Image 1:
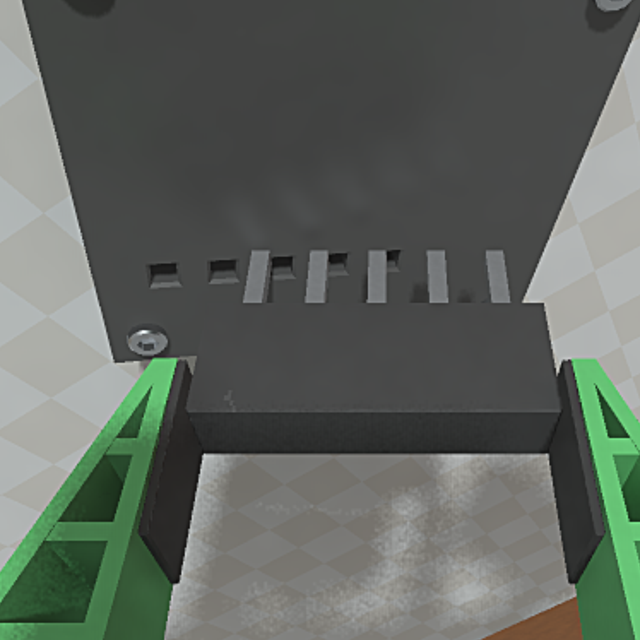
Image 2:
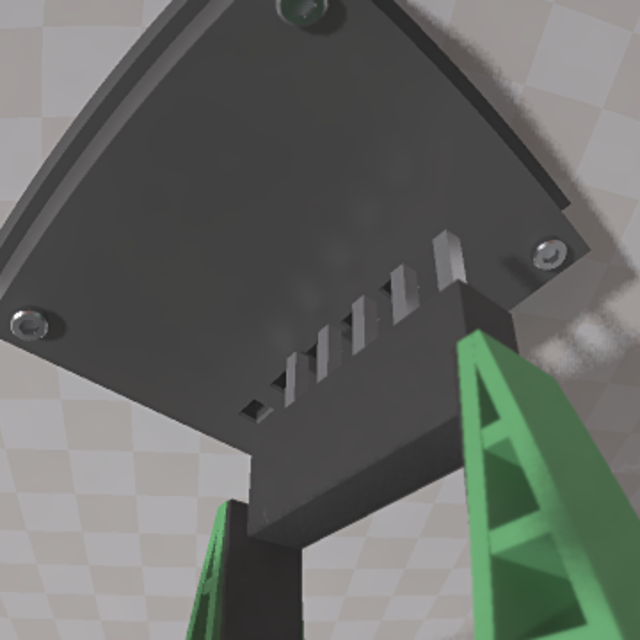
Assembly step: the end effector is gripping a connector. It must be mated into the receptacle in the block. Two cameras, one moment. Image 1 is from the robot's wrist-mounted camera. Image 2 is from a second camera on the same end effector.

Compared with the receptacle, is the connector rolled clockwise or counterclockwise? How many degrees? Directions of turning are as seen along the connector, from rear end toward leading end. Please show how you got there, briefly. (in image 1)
Across its leading end, its midline runs from (253,257) to (501,257)
Matched to the receptacle, that would run from (251,242) to (498,270)
So it's rolled about 9° counterclockwise
Answer: counterclockwise, 9°
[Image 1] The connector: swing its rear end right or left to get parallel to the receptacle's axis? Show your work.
Leading end at (377,257)
20 mm back along its center line: (375,369)
If it were straight, that would be at (416,368)
The difference has a component of 39.3 px left
At about 8.19 px/mm, that's 39.3 / 8.19 = 4.8 mm
Its rear end leans asin(4.8 / 20) = 14° that way, so its leading end points right
Answer: right
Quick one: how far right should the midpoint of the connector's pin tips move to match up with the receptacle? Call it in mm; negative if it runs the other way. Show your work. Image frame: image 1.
Leading end at (377,257), receptacle at (281,268)
Gap along the axis ≈ 4.4 mm
Pushed straight in, it lands at (370,236)
Its miss has a component of 94.8 px right
Scale that way ≈ 7.02 px/mm
Offset = 94.8 / 7.02 = 13.5 mm
Answer: -13.5
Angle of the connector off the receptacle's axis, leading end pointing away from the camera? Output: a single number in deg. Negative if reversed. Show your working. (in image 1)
If it were straight, the connector would be seen about 45° from end-on
It's seen about 42° from end-on
Its rear end leans 45 - 42 = 3° towards the camera, so its leading end points away from the camera
Answer: 3
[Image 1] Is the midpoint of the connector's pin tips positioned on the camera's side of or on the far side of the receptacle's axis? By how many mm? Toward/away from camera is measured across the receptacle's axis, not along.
camera's side, 1.4 mm
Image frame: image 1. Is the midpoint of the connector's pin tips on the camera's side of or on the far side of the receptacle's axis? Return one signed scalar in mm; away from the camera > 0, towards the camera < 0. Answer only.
-1.4
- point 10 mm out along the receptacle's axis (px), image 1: (292,319)
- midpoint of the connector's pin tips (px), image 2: (364,303)
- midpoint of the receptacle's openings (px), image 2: (322,352)
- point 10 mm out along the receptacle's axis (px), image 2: (333,397)
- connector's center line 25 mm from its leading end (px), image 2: (369,458)
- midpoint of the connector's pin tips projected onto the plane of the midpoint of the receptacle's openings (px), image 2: (358,285)
